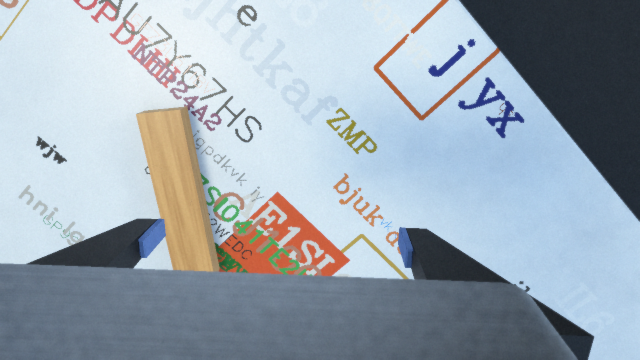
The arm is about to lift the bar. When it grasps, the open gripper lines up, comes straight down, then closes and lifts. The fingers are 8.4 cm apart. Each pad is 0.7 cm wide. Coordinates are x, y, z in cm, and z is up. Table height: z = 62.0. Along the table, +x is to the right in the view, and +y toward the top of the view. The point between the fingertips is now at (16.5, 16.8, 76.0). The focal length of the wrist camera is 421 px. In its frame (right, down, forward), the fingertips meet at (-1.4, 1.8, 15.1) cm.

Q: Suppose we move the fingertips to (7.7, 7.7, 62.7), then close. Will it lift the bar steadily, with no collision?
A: Yes.
